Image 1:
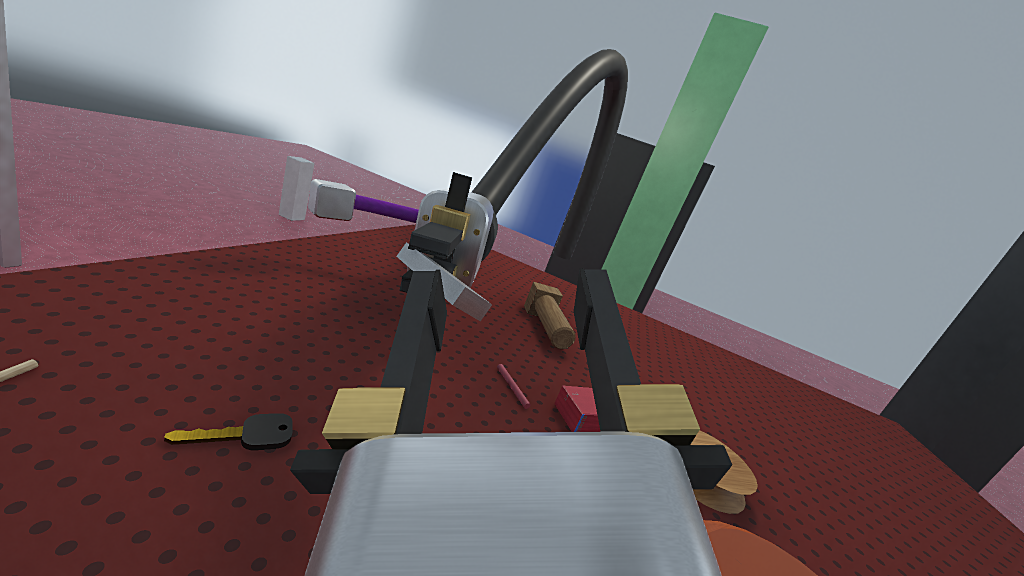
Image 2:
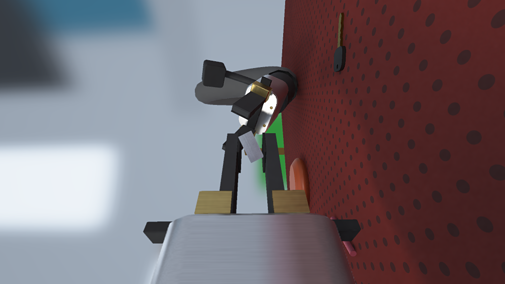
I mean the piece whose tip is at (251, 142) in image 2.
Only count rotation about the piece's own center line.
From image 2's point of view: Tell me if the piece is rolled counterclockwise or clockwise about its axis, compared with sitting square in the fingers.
Counterclockwise
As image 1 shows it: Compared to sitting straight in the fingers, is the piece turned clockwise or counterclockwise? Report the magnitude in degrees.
Clockwise, 25.6°
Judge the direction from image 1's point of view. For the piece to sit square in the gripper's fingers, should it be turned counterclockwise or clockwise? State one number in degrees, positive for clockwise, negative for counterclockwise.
-25.6
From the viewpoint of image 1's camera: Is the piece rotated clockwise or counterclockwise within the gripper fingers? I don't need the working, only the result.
Clockwise
